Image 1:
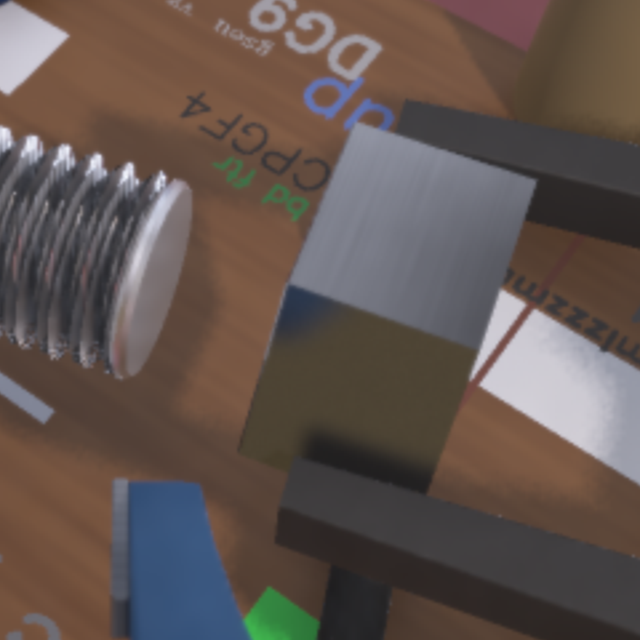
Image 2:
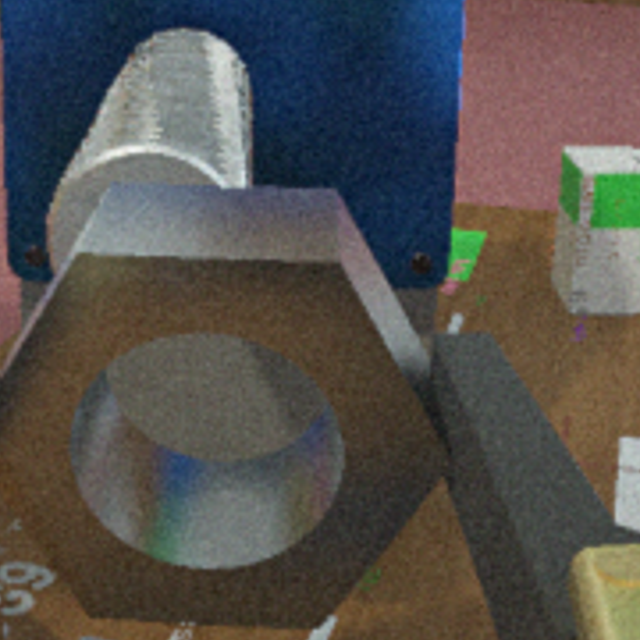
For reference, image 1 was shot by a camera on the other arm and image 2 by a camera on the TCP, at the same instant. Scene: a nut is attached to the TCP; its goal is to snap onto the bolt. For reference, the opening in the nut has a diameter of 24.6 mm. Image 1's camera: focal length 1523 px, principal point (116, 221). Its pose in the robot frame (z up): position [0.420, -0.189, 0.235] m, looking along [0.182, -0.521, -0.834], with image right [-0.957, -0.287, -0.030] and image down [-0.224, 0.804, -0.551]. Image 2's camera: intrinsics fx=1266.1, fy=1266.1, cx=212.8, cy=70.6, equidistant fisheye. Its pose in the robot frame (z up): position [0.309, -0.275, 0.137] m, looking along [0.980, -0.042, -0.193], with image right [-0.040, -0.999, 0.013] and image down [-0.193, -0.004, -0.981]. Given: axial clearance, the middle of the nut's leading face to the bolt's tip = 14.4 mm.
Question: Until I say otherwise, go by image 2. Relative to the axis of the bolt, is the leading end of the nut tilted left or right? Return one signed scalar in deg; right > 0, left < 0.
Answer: +2

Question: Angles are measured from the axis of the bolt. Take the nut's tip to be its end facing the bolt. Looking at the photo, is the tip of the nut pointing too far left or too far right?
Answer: It's pointing too far right.

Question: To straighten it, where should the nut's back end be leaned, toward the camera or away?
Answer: It should be leaned toward the camera.

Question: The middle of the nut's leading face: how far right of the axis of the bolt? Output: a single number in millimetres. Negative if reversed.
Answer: +9.7

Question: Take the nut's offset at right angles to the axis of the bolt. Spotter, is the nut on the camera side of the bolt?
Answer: No

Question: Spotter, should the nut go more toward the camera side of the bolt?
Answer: Yes

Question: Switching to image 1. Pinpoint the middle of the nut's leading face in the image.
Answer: (303, 290)

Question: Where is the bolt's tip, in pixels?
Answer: (160, 282)

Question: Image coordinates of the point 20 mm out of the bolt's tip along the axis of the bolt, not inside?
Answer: (334, 335)

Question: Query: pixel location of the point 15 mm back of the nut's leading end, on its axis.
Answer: (428, 334)

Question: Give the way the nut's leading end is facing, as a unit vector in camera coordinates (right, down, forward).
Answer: [-0.92, -0.32, 0.22]

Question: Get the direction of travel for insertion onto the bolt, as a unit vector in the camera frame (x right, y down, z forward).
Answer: [-0.93, -0.28, 0.22]

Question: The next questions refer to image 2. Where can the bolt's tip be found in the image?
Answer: (147, 244)

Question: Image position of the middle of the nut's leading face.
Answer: (220, 360)

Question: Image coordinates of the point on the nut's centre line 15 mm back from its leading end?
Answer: (210, 428)

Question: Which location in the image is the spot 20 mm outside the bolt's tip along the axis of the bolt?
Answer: (130, 310)

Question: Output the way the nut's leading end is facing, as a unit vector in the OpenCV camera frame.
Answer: [0.07, -0.21, 0.97]

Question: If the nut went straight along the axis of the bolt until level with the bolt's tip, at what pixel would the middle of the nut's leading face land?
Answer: (223, 308)

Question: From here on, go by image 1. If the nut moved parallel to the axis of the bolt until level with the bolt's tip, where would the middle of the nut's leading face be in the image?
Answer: (186, 255)

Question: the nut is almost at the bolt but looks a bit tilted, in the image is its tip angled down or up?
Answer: its tip is angled up.

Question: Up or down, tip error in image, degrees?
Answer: Up 3°

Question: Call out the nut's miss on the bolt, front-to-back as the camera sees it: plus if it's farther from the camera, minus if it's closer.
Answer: +11.0 mm

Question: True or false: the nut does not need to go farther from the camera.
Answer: True
